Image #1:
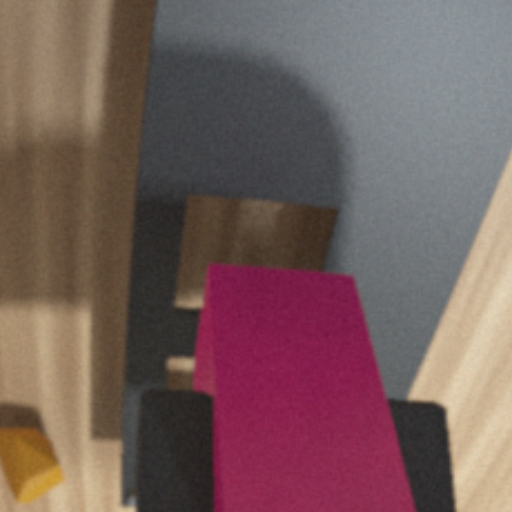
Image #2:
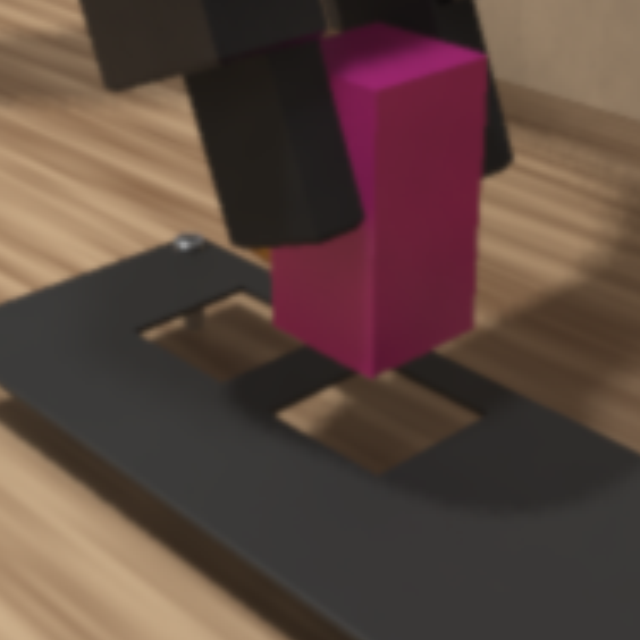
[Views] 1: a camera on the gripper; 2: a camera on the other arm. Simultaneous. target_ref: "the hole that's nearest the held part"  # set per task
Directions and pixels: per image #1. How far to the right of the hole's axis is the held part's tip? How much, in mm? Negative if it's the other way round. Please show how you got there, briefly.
Tip at x=269, y=323, hole at x=253, y=261
Gap along the axis ≈ 16.8 mm
Pushed straight in, it lands at x=261, y=261
Its miss has a component of 7.8 px to the right
Scale that way ≈ 5.53 px/mm
Offset = 7.8 / 5.53 = 1.4 mm
Answer: 1.4

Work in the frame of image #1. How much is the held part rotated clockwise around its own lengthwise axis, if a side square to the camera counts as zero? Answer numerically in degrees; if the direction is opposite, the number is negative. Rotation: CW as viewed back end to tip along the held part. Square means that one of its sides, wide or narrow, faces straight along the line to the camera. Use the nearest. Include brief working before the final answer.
Across its tip, its midline runs from x=200, y=319 to x=337, y=328
Square to the camera, that would run from x=200, y=333 to x=339, y=314
So it's rolled about 15° clockwise
Answer: 15

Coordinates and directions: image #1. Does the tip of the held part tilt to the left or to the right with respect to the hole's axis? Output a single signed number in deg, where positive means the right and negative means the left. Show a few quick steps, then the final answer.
Tip at x=269, y=323
30 mm back along its center line: x=289, y=468
If it were straight, that would be at x=290, y=468
The difference has a component of 0.5 px to the left
At about 7.15 px/mm, that's 0.5 / 7.15 = 0.1 mm
Its back end leans asin(0.1 / 30) = 0° that way
Answer: 0
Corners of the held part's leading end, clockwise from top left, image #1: x=208, y=263, x=353, y=275, x=322, y=376, x=193, y=369
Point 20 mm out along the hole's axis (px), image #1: x=262, y=336
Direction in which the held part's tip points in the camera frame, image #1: [-0.13, -0.76, 0.64]
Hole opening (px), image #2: x=378, y=411
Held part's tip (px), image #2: x=373, y=327
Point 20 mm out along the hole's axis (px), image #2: x=379, y=306
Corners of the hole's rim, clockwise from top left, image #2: x=267, y=410, x=379, y=356, x=489, y=413, x=377, y=475
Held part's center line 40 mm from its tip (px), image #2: x=376, y=93
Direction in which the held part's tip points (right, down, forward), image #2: [-0.01, 0.90, 0.44]
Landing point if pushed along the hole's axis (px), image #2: x=372, y=415
